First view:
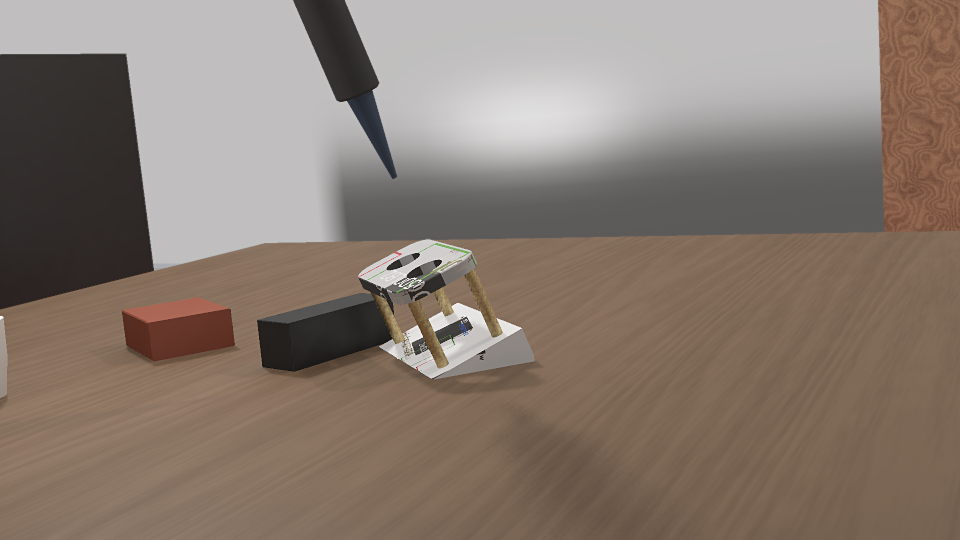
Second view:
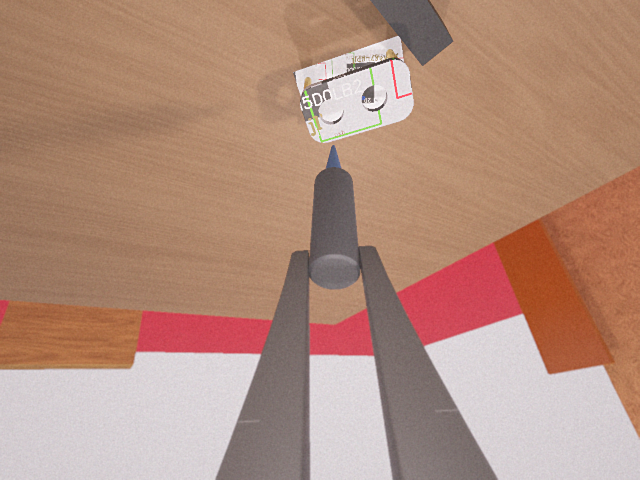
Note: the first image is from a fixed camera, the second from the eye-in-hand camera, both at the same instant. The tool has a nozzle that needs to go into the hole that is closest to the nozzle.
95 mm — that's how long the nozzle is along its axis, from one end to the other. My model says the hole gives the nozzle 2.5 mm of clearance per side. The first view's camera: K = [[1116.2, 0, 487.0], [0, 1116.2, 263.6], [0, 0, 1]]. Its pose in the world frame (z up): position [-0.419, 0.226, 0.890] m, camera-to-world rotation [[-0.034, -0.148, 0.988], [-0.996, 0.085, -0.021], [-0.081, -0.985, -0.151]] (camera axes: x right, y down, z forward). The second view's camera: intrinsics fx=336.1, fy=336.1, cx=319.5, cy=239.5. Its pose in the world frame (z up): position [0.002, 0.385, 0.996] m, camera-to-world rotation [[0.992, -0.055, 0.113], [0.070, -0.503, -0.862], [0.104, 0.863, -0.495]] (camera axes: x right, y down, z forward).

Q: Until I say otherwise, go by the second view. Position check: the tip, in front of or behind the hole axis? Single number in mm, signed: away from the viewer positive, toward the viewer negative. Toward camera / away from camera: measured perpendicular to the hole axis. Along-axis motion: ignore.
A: 4.6
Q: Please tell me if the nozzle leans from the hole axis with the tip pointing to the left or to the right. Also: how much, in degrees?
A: Right, 1.7°
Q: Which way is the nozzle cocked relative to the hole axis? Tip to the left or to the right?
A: Right
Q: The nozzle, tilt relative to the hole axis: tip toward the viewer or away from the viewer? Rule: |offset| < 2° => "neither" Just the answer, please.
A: neither
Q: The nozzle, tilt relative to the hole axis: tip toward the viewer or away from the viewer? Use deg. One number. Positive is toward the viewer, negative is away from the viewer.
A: 1.4
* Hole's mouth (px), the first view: (424, 268)
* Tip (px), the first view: (394, 177)
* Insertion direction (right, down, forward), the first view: [0.39, 0.88, 0.27]
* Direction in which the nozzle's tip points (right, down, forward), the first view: [0.36, 0.88, 0.29]
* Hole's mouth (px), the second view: (331, 112)
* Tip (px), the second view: (333, 146)
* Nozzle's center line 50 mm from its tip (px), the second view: (333, 199)
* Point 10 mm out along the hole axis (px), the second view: (331, 118)
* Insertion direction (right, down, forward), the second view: [0.00, -0.66, 0.75]
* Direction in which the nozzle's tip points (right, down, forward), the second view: [0.03, -0.68, 0.74]
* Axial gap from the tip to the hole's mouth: 39.6 mm
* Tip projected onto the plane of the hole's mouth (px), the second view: (331, 119)
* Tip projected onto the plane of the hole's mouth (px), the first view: (434, 264)
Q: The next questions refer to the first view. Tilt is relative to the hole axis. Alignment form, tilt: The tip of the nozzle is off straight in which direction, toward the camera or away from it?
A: The tip is off straight by 1.6° away from the camera.
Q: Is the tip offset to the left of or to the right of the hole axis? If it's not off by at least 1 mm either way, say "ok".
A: Right
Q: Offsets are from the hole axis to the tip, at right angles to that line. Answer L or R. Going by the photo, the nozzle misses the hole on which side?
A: R
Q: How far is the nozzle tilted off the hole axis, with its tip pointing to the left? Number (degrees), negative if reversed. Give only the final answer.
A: 1.5
